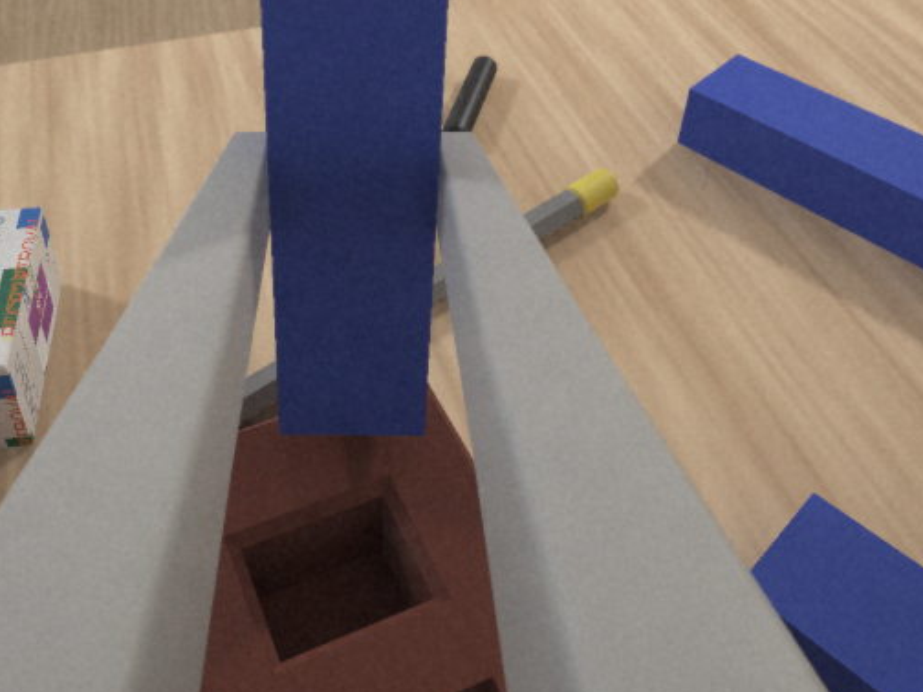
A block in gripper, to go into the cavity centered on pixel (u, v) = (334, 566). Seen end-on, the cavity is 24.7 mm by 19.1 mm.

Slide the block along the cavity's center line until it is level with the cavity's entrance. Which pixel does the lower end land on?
[352, 425]
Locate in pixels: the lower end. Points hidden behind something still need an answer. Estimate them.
[352, 396]
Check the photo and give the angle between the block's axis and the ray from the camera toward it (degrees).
46
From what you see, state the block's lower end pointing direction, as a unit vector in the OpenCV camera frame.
[0.00, 0.87, 0.50]
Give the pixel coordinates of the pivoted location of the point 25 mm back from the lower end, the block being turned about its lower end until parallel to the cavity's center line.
[349, 293]
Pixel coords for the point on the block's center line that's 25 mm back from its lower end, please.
[352, 278]
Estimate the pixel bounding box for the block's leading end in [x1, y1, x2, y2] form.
[279, 359, 424, 436]
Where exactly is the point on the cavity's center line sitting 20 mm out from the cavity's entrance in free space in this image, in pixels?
[330, 492]
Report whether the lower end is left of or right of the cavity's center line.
right
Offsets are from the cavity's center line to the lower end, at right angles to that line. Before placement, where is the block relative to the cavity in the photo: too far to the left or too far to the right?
It's too far to the right.
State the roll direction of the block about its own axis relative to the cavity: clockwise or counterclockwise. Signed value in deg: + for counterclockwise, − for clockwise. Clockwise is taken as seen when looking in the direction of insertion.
-22
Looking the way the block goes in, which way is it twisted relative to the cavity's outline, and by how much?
Clockwise, 22°
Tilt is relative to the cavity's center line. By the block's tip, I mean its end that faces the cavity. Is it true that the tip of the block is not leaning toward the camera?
No
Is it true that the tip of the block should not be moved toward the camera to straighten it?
Yes
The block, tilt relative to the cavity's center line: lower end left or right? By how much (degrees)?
1 deg left
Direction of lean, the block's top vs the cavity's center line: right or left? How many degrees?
1 deg right
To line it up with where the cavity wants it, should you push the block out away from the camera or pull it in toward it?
Pull in
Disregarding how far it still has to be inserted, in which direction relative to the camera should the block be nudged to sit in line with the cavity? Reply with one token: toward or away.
toward
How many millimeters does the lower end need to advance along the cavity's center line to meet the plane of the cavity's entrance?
8.0 mm
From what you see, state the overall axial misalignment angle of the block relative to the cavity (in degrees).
8
